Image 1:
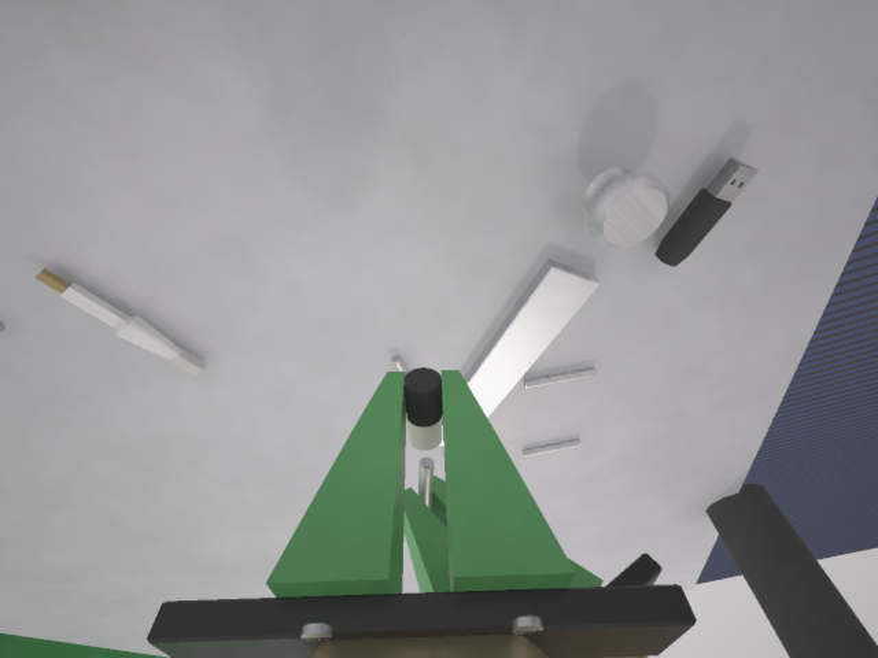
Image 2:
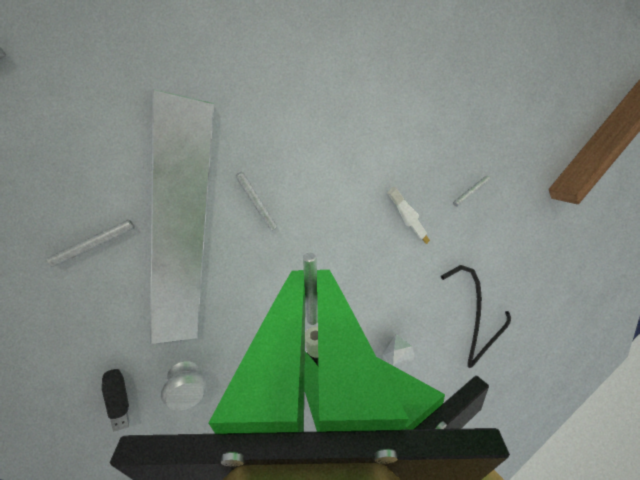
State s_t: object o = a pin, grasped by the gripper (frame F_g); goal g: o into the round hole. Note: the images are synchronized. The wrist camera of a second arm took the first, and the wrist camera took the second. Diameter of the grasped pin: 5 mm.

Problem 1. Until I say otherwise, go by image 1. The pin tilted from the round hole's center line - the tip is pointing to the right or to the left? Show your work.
Tip at (426, 461)
20 mm back along its center line: (424, 500)
If it were straight, that would be at (428, 498)
The difference has a component of 3.8 px to the left
At about 2.82 px/mm, that's 3.8 / 2.82 = 1.3 mm
Its rear end leans asin(1.3 / 20) = 4° that way, so its tip points to the right
=> right

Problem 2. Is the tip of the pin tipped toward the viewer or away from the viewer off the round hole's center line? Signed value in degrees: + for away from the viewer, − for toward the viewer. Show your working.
Tip at (426, 461)
20 mm back along its center line: (424, 500)
If it were straight, that would be at (428, 498)
The difference has a component of 1.7 px toward the viewer
At about 2.49 px/mm, that's 1.7 / 2.49 = 0.7 mm
Its rear end leans asin(0.7 / 20) = 2° that way, so its tip points away from the viewer
=> 2
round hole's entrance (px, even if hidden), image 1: (425, 438)
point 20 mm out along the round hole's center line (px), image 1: (427, 478)
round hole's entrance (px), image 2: (315, 335)
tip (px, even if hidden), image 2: (312, 320)
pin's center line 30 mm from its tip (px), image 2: (310, 272)
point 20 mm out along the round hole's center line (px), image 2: (310, 308)
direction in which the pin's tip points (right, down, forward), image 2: [0.02, 0.77, 0.63]
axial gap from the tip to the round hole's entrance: 11.2 mm
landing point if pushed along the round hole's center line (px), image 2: (315, 335)
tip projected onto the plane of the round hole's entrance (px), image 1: (425, 438)

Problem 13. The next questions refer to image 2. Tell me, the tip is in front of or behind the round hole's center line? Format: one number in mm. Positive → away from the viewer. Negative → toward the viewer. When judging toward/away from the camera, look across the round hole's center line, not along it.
0.0
